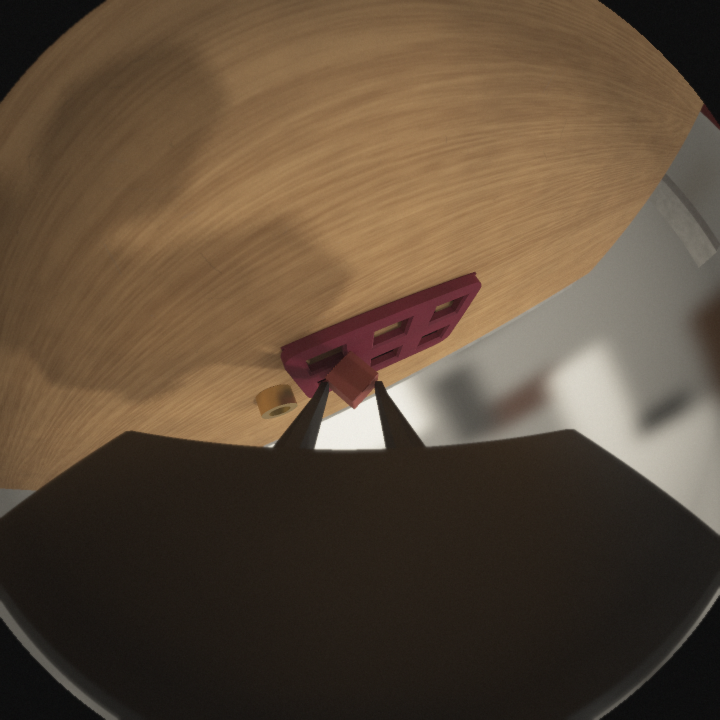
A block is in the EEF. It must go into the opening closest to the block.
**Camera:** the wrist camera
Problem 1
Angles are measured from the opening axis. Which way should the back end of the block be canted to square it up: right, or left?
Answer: It should be canted left.

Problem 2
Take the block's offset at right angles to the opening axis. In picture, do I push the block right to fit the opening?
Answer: No

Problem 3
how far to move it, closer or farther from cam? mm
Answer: closer, 11.5 mm

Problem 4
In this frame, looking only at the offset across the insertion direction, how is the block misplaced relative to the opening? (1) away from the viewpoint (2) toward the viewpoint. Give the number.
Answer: 1

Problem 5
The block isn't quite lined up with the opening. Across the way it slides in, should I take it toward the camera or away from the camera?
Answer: toward
